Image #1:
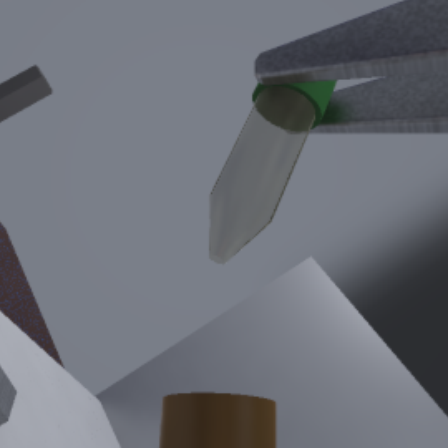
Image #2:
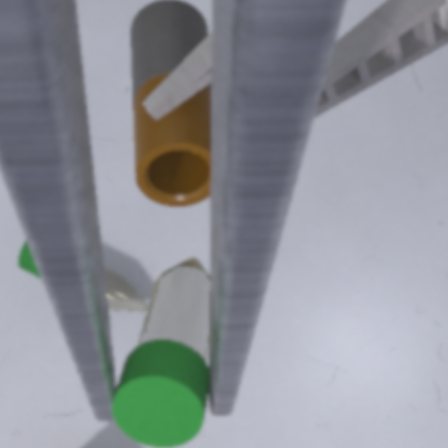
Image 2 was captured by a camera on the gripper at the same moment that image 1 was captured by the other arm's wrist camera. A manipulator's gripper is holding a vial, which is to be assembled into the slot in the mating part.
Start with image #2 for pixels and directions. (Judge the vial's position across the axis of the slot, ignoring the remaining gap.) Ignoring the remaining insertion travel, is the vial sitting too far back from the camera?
Yes.

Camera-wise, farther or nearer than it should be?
Farther

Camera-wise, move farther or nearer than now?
Nearer

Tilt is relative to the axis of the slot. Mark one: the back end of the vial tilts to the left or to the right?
left

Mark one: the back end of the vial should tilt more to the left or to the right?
right

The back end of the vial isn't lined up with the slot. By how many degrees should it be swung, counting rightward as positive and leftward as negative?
+9°

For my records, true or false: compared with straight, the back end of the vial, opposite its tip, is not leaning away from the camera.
True

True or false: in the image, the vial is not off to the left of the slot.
True
